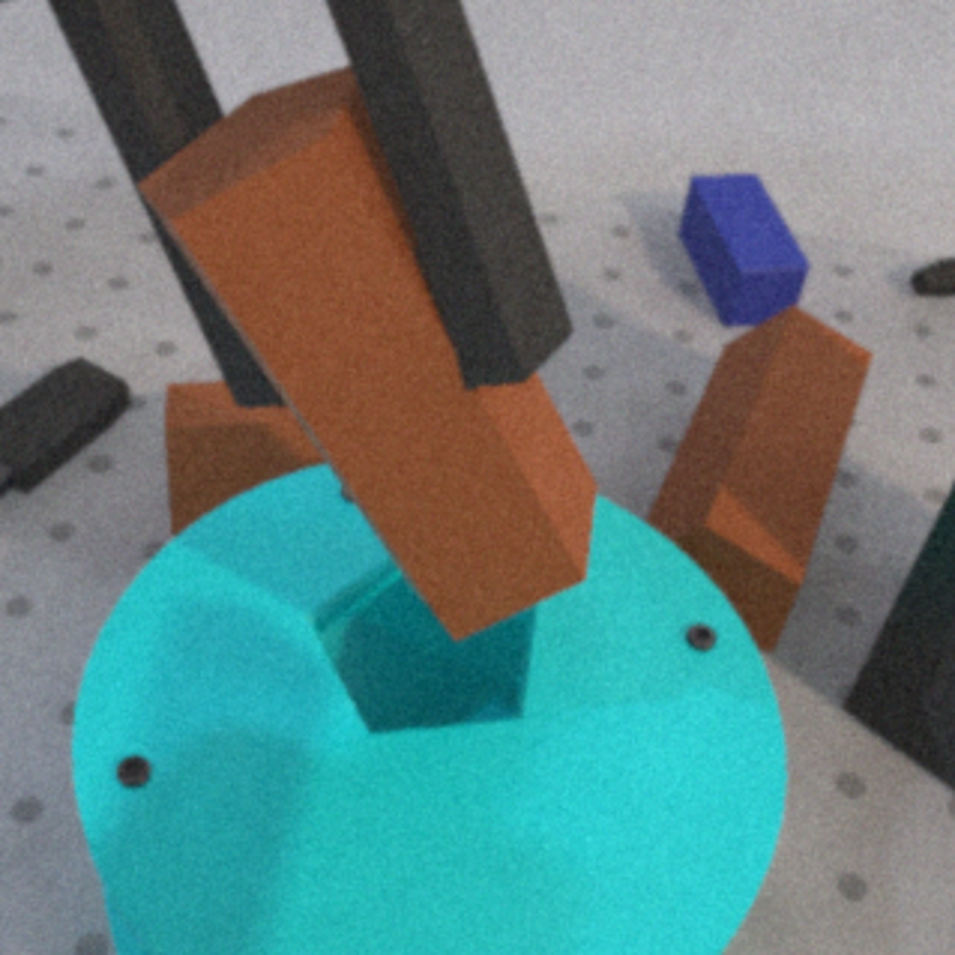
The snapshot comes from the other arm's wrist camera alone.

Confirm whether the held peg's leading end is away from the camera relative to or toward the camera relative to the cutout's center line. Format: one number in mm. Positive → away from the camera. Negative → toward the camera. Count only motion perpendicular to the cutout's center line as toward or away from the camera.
4.4
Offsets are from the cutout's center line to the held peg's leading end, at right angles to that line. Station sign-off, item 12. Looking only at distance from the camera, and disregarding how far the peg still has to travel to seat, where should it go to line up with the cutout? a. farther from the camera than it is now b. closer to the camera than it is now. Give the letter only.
b
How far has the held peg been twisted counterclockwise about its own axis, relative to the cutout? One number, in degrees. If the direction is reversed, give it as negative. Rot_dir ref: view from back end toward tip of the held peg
0
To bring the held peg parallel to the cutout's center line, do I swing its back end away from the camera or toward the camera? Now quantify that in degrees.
Toward, 6°
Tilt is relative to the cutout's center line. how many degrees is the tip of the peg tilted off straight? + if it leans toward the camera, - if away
+6°
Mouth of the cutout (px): (427, 639)
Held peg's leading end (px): (504, 551)
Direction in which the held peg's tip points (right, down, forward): [0.45, 0.73, 0.52]
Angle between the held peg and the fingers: 12°
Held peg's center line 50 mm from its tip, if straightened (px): (548, 264)
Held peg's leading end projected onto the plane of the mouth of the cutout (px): (494, 623)
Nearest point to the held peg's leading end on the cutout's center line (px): (434, 567)
